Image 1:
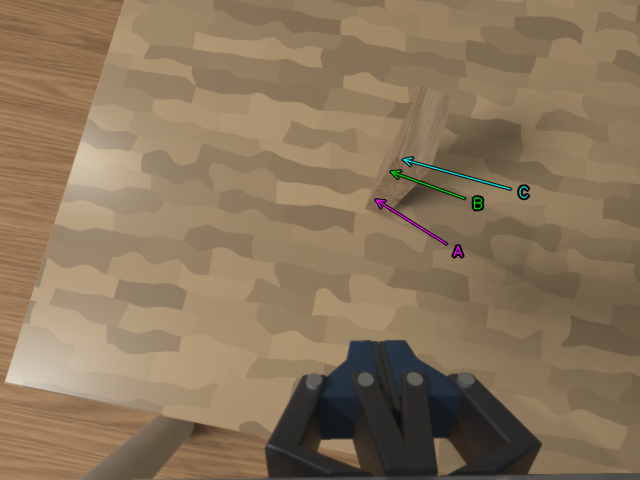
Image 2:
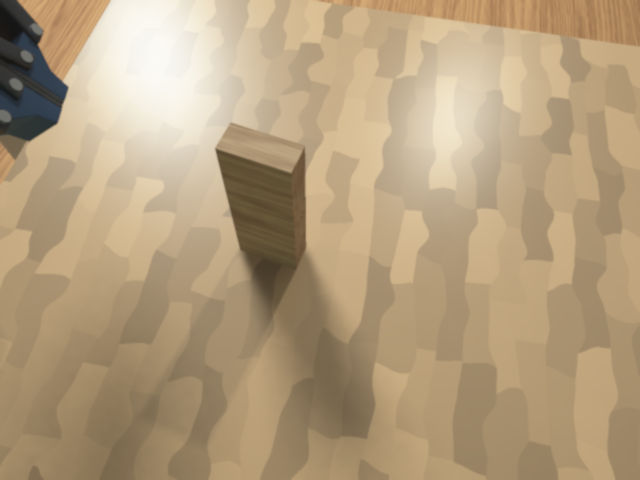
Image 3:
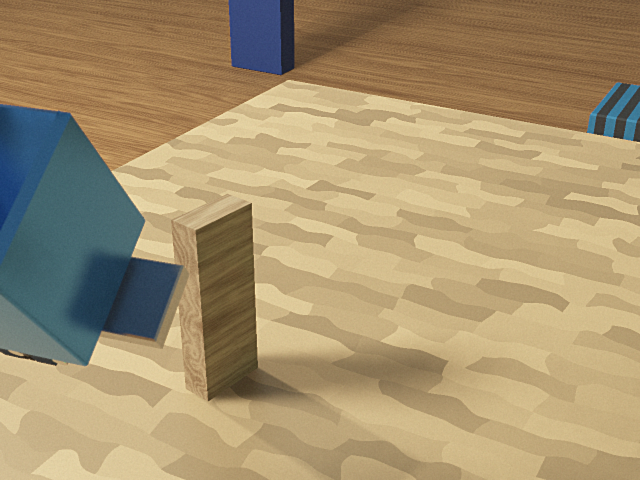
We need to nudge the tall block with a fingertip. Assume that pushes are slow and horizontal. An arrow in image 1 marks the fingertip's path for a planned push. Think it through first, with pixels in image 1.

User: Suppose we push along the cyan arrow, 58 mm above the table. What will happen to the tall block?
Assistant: Center of mass: (399, 166)
Path: (510, 189) to (403, 159)
The push is 58 mm up, and the edge of the base is 7 mm past the center of mass.
Tipping takes table friction over about 0.1, and most tables have more.
Answer: It starts to tip over.
